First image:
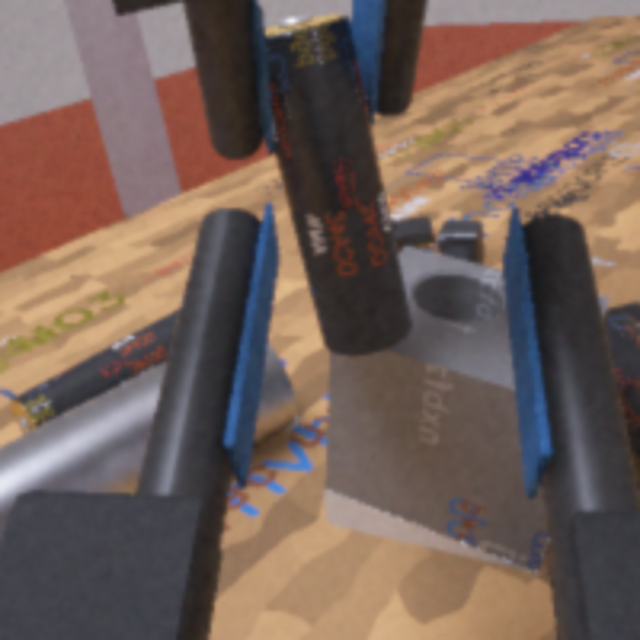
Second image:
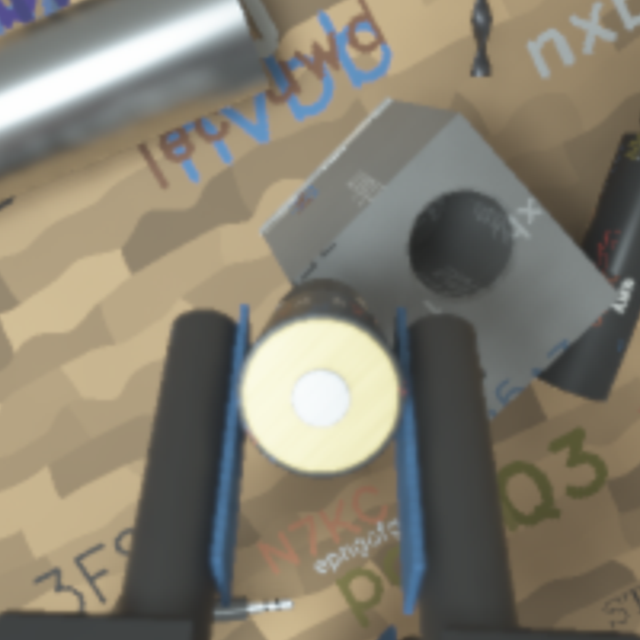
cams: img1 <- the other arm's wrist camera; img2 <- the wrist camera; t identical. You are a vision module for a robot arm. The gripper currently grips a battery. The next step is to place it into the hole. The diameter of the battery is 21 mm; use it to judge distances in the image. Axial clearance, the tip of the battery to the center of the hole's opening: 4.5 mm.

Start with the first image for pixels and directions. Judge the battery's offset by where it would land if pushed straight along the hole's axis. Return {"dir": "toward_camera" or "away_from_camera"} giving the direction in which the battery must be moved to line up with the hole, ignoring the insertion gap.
{"dir": "away_from_camera"}
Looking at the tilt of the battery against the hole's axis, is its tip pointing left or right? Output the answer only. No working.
Right
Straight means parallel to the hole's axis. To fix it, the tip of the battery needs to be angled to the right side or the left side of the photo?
It needs to be angled to the left side.
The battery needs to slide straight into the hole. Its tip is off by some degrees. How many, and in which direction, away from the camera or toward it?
5.5 degrees, toward the camera.
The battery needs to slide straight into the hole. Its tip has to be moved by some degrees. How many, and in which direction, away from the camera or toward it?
5.5 degrees, away from the camera.
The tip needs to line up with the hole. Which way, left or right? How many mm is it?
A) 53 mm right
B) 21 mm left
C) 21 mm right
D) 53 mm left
C
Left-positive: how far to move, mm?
-21 mm
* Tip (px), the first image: [367, 332]
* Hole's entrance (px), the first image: [457, 294]
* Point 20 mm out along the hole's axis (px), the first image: [466, 226]
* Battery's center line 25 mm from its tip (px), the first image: [344, 232]
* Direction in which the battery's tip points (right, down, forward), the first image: [0.21, 0.92, 0.33]
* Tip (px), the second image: [322, 328]
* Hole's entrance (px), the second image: [462, 246]
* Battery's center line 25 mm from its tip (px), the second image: [321, 345]
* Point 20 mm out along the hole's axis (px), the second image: [499, 269]
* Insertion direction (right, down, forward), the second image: [-0.15, -0.31, 0.94]
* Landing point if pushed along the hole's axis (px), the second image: [318, 321]
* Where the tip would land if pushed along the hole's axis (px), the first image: [366, 349]
